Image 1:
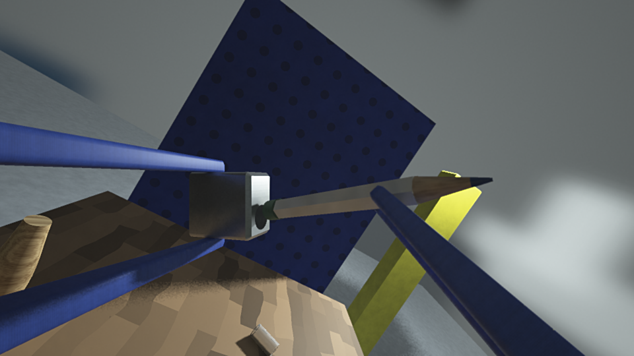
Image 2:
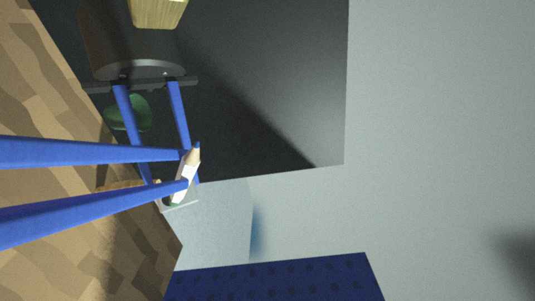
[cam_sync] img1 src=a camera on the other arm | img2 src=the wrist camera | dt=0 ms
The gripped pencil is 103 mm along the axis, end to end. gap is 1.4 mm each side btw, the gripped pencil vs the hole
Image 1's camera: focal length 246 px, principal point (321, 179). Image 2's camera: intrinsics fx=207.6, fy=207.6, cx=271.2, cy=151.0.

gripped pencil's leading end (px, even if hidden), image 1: (269, 210)
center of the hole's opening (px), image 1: (261, 217)
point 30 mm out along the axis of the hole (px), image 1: (314, 219)
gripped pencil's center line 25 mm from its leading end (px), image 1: (300, 206)
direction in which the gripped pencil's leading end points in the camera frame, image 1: [-0.74, 0.17, 0.65]
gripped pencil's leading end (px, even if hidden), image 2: (175, 201)
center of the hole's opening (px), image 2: (170, 198)
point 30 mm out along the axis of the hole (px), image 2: (171, 204)
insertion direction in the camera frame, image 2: [-0.47, 0.04, 0.88]
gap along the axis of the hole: 3.2 mm
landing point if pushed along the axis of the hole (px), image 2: (174, 200)
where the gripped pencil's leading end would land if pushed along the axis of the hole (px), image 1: (264, 210)
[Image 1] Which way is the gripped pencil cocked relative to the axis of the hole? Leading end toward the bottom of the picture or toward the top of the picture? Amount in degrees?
6 degrees down
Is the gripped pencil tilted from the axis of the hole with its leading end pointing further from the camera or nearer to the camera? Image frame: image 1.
further
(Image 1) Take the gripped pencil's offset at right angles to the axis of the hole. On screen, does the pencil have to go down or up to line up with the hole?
Down
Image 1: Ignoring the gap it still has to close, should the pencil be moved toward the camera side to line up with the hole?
Yes
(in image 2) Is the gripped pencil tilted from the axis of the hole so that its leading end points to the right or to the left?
left
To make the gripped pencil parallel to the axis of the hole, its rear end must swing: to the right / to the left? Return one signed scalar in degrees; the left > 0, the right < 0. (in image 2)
+3
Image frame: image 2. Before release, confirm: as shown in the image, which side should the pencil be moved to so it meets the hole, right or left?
Left
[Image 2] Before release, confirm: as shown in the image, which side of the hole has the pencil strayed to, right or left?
Right
